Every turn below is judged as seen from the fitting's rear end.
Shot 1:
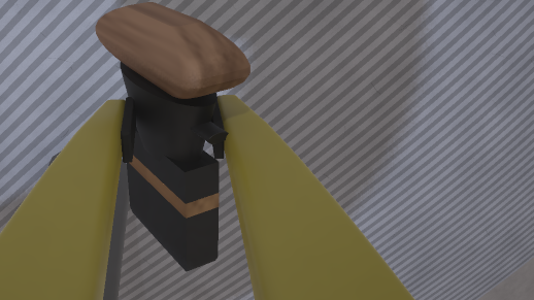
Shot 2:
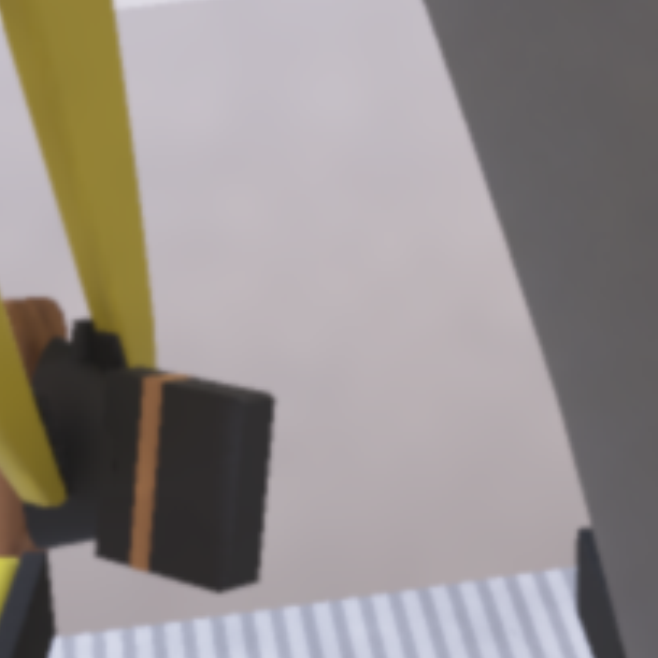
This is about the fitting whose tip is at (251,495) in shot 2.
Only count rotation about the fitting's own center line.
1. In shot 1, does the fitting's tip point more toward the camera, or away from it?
away

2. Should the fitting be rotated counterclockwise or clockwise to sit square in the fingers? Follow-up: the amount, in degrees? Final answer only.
28° clockwise
